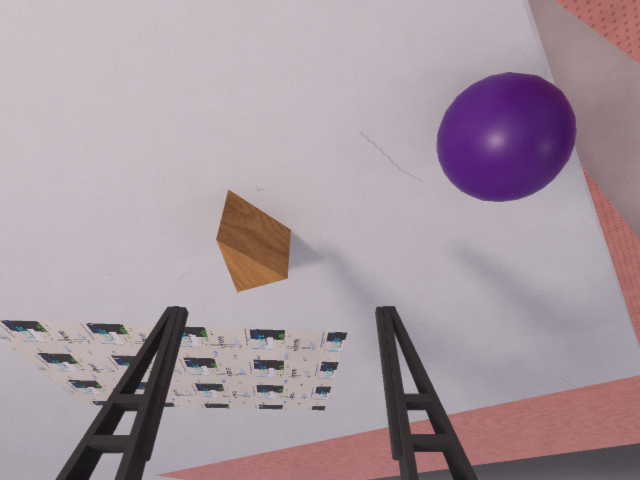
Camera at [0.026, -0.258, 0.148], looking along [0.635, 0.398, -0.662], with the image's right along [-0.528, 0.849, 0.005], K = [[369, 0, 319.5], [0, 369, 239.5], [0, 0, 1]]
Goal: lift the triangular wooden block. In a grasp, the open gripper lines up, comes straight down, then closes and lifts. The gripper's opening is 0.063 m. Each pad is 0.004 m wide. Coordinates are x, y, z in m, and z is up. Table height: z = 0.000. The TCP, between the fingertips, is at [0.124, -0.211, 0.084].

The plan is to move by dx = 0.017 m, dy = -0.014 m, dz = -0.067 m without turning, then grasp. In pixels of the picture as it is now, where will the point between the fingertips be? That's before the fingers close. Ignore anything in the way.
[247, 194]

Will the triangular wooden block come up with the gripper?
No.

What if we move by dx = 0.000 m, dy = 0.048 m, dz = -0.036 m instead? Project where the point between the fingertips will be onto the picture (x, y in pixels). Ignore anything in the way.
[381, 268]

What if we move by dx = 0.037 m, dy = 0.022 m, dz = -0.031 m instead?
[291, 299]

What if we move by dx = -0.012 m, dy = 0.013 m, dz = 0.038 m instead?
[336, 427]

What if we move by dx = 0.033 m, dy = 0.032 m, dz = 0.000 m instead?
[311, 364]

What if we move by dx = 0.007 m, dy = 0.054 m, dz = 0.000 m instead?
[391, 353]

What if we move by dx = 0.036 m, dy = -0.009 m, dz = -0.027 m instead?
[228, 285]

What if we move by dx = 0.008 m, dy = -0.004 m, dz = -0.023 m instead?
[265, 263]

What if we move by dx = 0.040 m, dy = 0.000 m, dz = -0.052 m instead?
[251, 253]
